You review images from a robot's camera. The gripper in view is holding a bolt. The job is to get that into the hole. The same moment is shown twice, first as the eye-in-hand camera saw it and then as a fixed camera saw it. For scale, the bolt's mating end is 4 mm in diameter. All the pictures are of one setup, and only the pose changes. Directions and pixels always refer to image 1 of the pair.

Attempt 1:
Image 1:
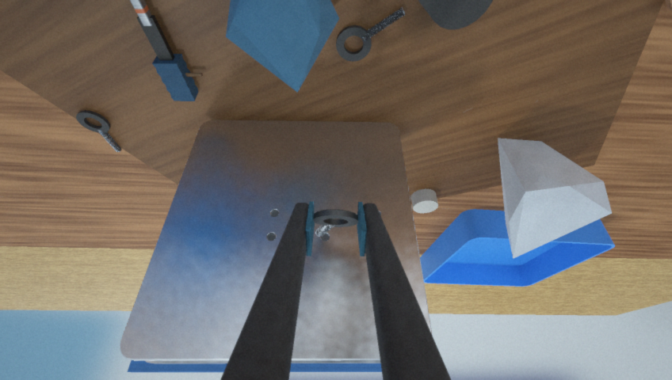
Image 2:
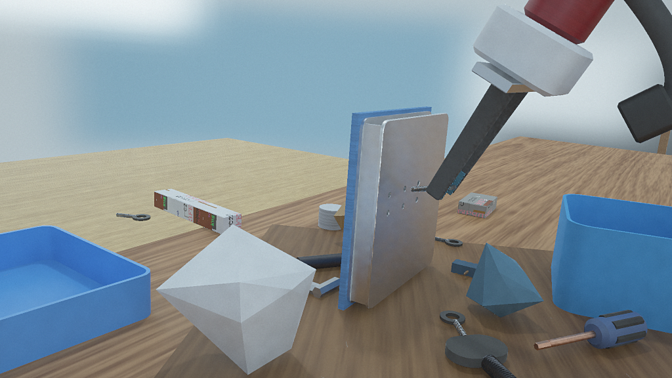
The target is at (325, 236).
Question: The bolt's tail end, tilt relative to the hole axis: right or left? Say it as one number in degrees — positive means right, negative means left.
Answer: +15
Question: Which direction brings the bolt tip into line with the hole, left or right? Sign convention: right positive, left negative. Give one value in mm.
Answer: +3
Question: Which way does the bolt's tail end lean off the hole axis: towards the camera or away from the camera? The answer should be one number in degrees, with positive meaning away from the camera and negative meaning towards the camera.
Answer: -15
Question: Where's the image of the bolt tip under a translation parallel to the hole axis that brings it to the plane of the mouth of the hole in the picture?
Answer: (319, 237)

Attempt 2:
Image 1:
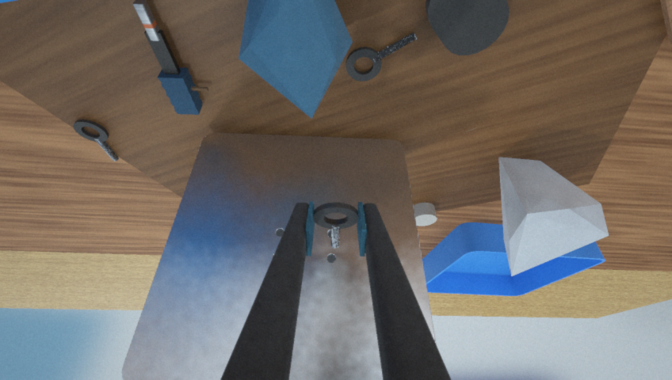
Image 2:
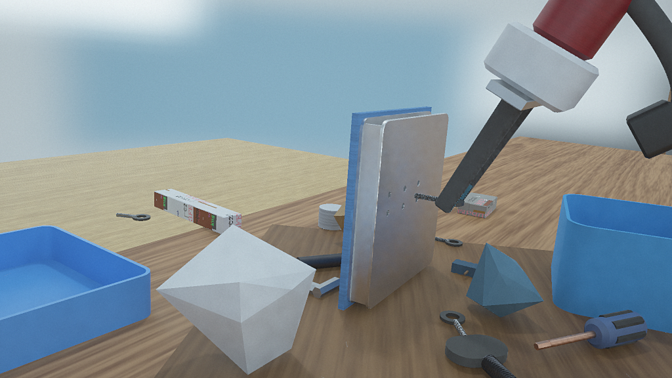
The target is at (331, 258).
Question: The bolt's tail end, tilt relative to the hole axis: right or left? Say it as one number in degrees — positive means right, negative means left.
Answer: -2
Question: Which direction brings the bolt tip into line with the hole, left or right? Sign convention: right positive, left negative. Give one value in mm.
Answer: -1
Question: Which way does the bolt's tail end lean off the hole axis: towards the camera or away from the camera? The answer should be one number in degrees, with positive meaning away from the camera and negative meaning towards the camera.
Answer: -1
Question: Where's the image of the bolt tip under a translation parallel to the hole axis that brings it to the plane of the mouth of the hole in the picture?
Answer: (334, 251)

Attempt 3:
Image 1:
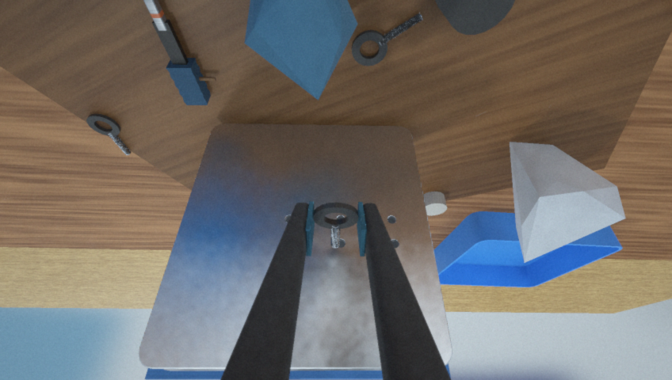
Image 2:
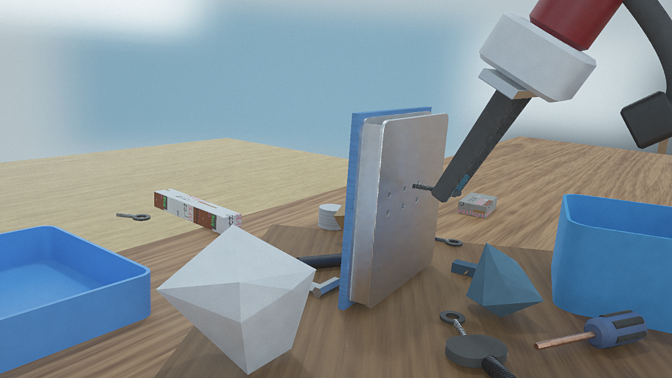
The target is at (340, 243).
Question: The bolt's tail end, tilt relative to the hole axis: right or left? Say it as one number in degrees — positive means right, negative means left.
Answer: 0
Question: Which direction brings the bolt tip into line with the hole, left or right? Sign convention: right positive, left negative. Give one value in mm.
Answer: +3
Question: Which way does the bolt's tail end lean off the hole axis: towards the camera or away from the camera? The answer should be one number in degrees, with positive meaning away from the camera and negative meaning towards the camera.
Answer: 0
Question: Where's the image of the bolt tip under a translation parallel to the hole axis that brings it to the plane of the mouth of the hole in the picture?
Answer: (335, 248)

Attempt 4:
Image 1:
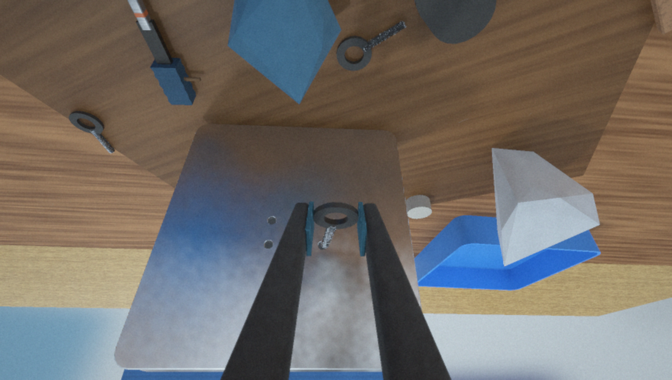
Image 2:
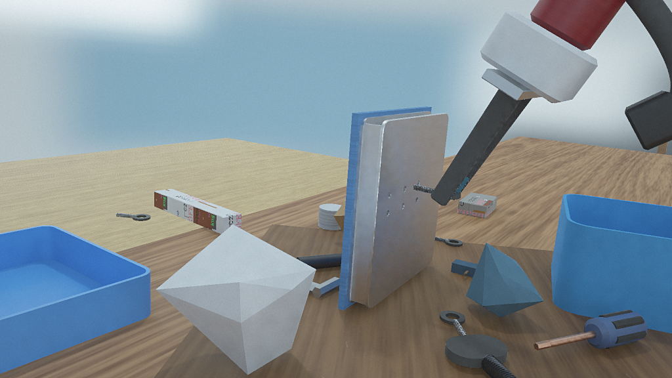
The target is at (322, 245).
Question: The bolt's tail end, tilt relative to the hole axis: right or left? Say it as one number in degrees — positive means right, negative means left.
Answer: +8
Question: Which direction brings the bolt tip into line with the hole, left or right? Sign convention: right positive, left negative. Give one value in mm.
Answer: -1
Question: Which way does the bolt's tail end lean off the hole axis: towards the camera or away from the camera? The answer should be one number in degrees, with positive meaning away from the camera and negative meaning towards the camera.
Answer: 0
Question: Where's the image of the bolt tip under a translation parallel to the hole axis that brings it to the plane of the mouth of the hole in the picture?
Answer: (324, 250)

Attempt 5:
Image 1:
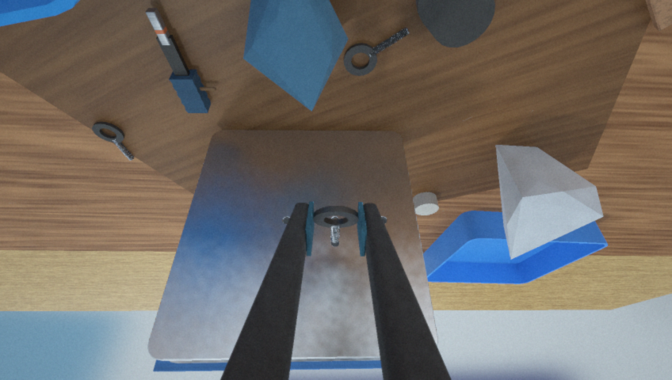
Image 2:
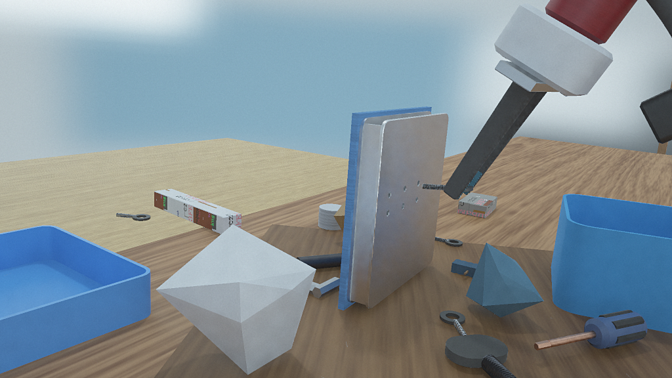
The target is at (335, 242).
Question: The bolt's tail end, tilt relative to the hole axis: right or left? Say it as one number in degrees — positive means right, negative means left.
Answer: 0
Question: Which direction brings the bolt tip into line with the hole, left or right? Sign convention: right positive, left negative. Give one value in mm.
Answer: 0
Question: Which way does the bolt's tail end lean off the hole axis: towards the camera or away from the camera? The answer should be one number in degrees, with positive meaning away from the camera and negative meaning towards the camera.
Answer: -7
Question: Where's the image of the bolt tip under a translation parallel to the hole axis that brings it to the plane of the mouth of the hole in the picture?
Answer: (334, 250)

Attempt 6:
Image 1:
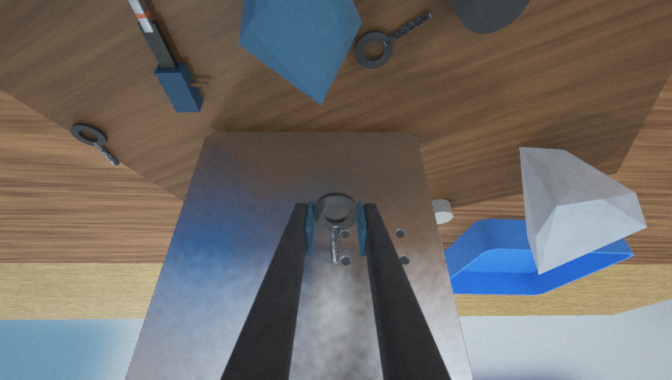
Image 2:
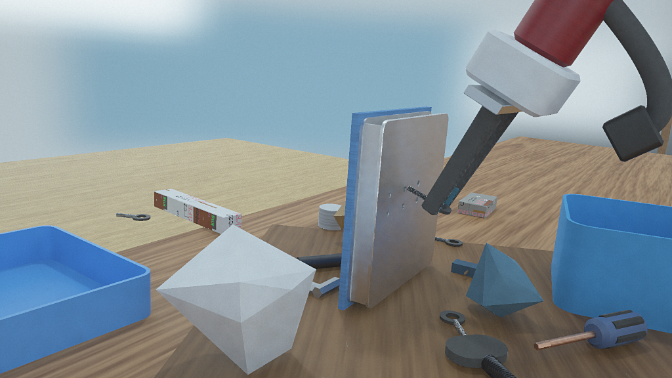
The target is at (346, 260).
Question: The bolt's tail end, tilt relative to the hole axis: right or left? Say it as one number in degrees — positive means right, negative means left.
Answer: -1
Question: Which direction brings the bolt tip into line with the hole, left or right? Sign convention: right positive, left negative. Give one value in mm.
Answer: +5
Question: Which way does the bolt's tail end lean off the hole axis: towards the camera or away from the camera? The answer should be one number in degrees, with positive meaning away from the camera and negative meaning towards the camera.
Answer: +20
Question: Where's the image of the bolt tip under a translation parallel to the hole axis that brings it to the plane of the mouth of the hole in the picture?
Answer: (335, 260)
